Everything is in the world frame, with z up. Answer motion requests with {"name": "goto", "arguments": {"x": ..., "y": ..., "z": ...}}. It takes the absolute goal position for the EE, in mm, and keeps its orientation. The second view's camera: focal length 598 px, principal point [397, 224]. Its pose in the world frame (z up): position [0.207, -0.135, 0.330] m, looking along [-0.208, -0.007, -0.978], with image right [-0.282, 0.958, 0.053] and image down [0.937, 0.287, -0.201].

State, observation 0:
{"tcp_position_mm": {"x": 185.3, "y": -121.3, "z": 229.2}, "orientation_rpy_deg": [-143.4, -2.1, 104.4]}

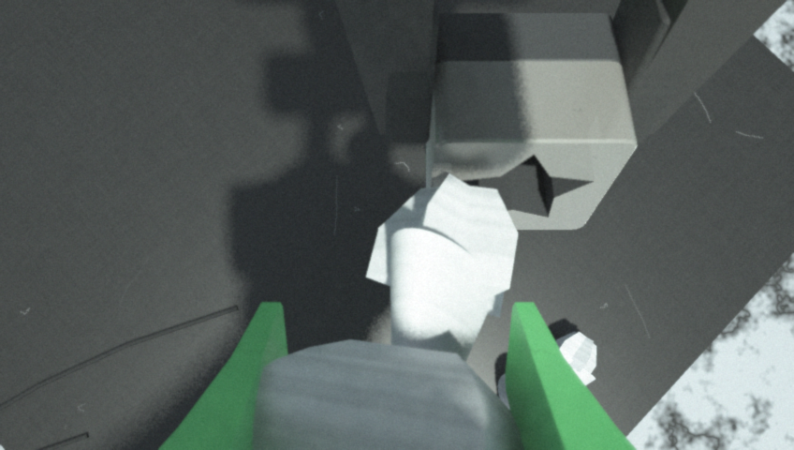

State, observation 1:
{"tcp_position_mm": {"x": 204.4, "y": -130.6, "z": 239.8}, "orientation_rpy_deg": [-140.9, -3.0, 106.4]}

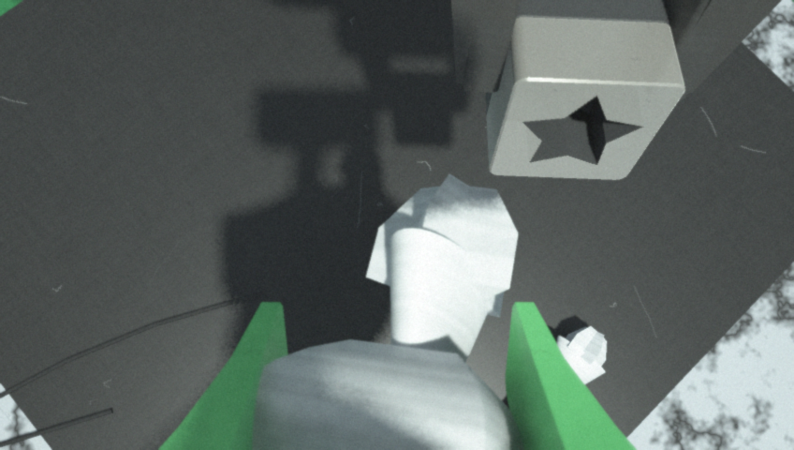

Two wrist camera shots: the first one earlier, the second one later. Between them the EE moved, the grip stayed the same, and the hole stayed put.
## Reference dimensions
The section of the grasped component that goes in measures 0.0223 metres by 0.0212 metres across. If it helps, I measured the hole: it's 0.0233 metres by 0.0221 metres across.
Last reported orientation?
[-140.9, -3.0, 106.4]
